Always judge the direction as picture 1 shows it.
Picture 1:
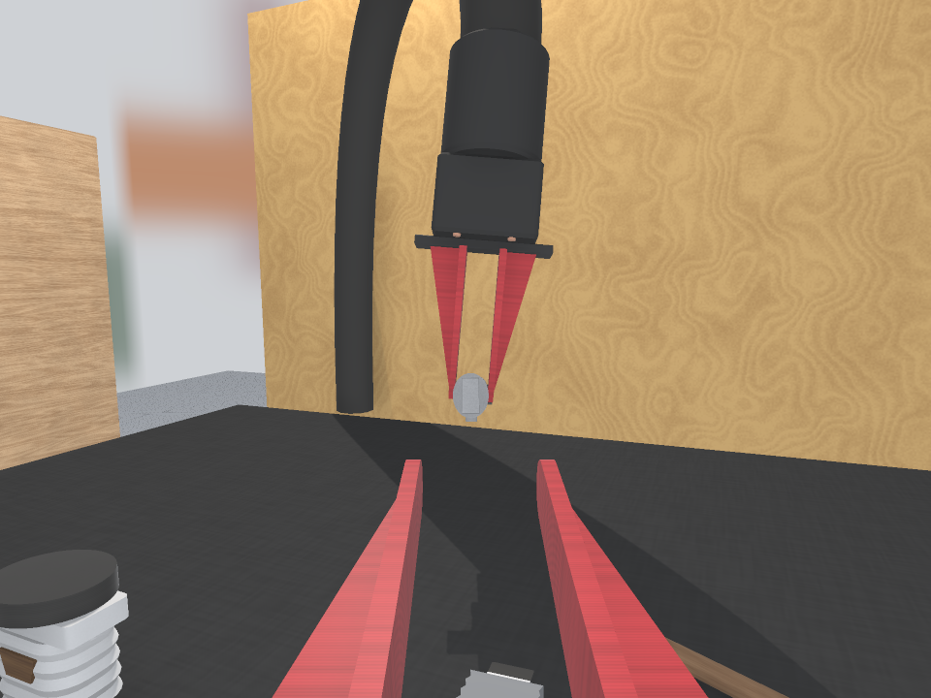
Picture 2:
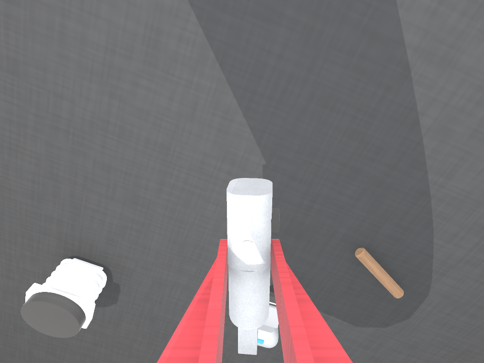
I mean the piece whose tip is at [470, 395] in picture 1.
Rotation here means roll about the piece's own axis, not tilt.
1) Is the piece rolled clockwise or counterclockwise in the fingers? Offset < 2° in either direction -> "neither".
Counterclockwise
